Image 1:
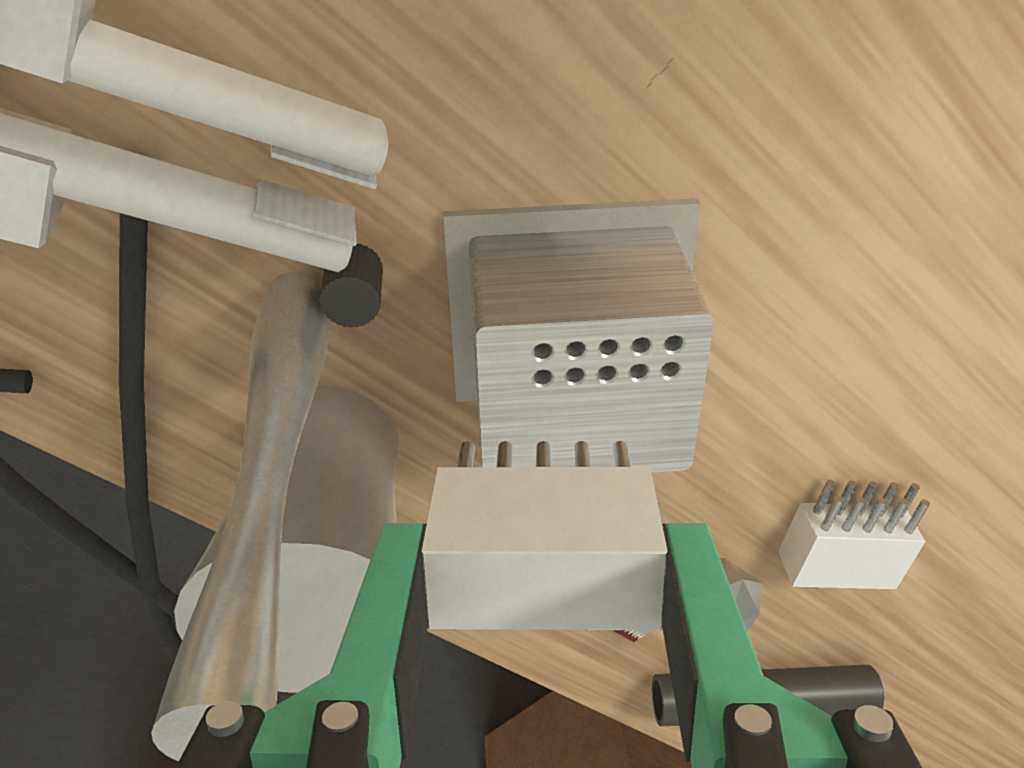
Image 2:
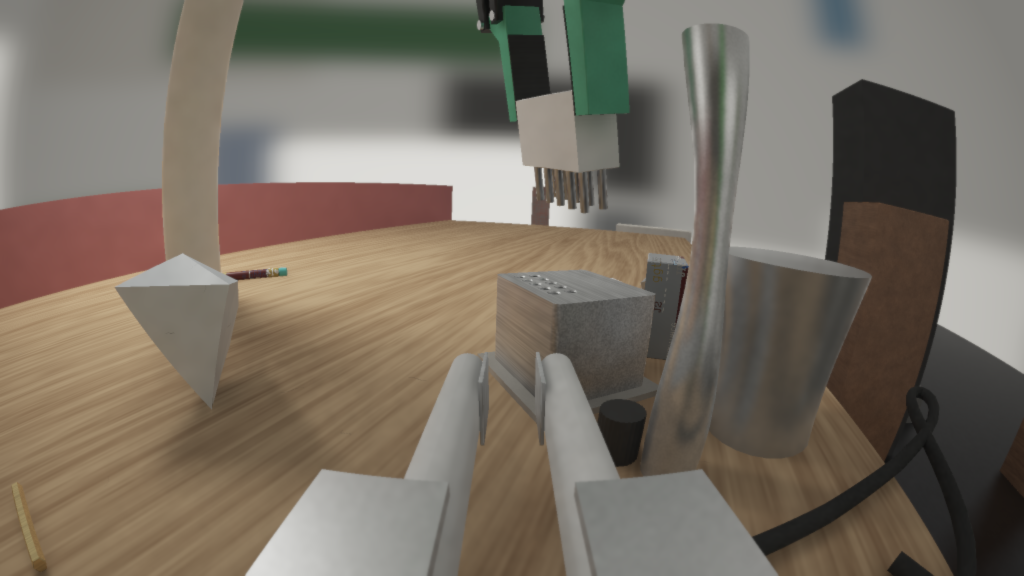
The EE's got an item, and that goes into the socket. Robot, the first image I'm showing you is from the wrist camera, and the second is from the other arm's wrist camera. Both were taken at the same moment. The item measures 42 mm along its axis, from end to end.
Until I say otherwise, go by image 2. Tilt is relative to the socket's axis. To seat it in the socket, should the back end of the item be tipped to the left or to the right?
right
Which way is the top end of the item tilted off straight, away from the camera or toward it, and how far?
Toward the camera, 11 degrees
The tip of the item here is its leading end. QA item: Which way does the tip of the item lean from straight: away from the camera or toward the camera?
The tip leans 11° away from the camera.
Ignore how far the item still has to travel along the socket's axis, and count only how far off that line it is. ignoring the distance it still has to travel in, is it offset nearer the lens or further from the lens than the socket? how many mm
nearer the lens, 17.6 mm
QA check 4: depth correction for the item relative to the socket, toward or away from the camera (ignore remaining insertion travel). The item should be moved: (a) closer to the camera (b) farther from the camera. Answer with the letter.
b
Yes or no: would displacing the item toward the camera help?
No
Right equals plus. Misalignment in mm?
9.0 mm
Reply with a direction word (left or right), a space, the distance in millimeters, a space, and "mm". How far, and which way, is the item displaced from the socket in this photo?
right 9.0 mm
